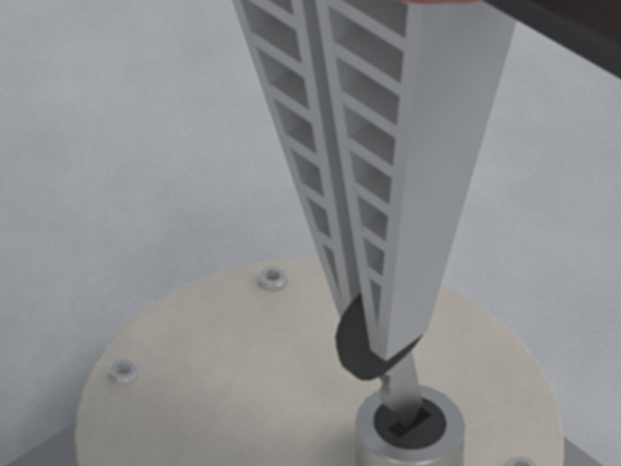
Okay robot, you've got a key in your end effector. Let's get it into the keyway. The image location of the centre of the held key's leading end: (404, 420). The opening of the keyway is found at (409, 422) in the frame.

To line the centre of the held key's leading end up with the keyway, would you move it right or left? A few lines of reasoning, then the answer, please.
Tip at (404, 420), keyway at (409, 422)
Gap along the axis ≈ 0.4 mm
Pushed straight in, it lands at (404, 421)
Its miss has a component of 4.9 px left
Scale that way ≈ 5.1 px/mm
Offset = 4.9 / 5.1 = 1.0 mm
=> right
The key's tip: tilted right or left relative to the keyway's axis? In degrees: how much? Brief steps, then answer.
Tip at (404, 420)
10 mm back along its center line: (398, 390)
If it were straight, that would be at (405, 385)
The difference has a component of 7.0 px left
At about 5.17 px/mm, that's 7.0 / 5.17 = 1.4 mm
Its tail end leans asin(1.4 / 10) = 8° that way, so its tip points right
=> right, 8°
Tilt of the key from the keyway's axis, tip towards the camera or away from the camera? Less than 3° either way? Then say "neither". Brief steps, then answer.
Tip at (404, 420)
10 mm back along its center line: (398, 390)
If it were straight, that would be at (405, 385)
The difference has a component of 5.0 px towards the camera
At about 3.78 px/mm, that's 5.0 / 3.78 = 1.3 mm
Its tail end leans asin(1.3 / 10) = 7° that way, so its tip points away from the camera
=> away
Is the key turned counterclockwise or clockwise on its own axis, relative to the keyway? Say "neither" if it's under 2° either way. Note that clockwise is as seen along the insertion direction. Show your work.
Across its tip, its midline runs from (400, 424) to (409, 416)
Matched to the keyway, that would run from (400, 424) to (409, 416)
So it's rolled about 0°
=> neither
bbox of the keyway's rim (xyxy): [387, 405, 432, 438]
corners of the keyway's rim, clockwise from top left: (387, 429), (420, 405), (432, 415), (399, 438)
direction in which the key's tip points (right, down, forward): [0.24, 0.72, 0.65]
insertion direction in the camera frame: [0.09, 0.81, 0.58]
